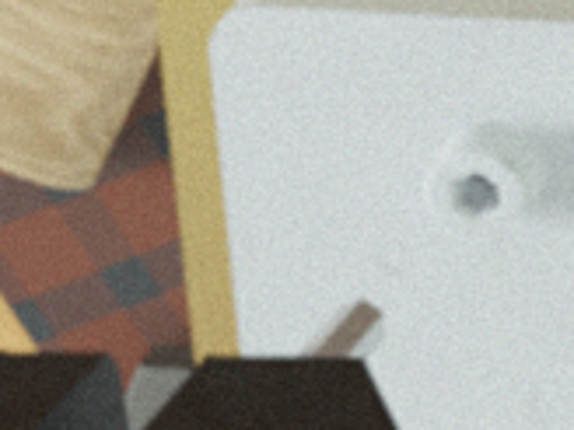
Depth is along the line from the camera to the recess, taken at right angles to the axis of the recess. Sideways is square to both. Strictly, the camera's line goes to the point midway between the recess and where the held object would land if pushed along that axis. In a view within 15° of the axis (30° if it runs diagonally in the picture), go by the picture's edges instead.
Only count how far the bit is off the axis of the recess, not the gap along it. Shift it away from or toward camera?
Away
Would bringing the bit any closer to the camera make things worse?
Yes
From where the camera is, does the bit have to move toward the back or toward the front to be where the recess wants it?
back
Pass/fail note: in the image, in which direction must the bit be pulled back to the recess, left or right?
Right
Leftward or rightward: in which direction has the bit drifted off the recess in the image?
Leftward
